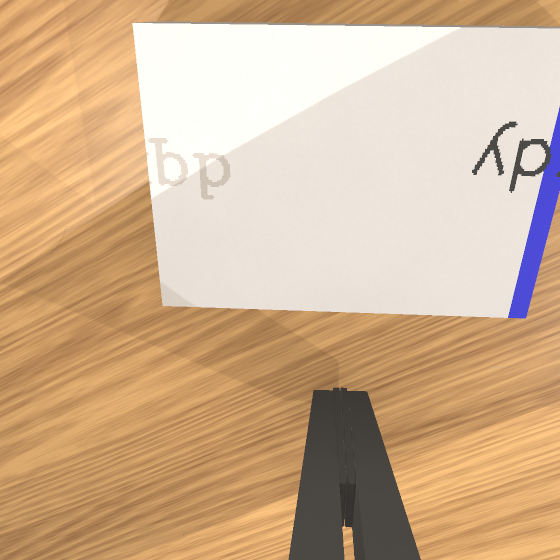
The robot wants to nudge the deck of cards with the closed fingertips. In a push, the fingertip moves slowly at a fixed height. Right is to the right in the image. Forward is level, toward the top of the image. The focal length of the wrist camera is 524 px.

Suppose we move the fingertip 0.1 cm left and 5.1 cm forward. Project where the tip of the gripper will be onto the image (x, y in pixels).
(345, 235)

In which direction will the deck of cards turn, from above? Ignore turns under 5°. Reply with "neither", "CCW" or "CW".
neither
